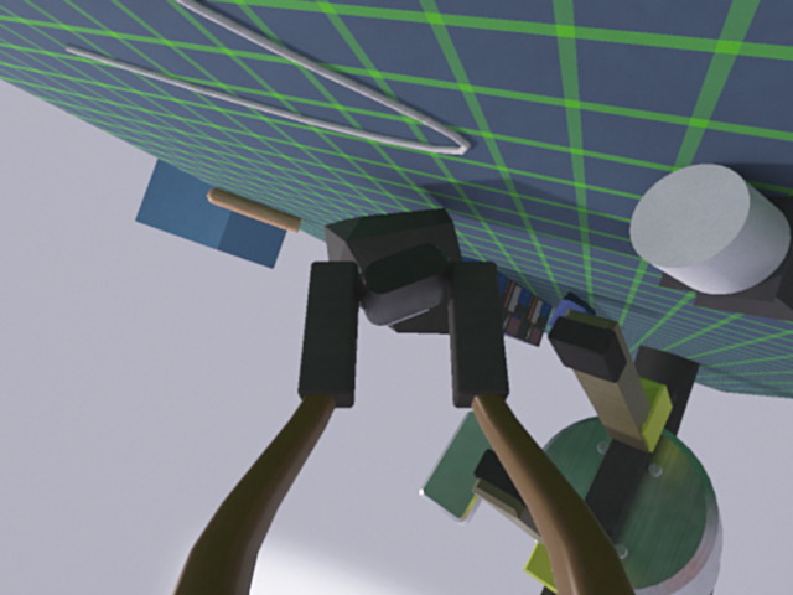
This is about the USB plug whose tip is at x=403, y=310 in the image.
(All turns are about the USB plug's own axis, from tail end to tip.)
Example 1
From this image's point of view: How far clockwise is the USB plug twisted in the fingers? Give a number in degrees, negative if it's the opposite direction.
-21
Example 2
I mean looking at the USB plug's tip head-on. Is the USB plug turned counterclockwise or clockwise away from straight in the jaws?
Clockwise
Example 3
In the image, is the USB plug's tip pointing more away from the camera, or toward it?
Away
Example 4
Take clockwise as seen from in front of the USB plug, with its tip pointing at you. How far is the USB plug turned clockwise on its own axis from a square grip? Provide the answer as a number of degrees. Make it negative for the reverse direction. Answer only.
21
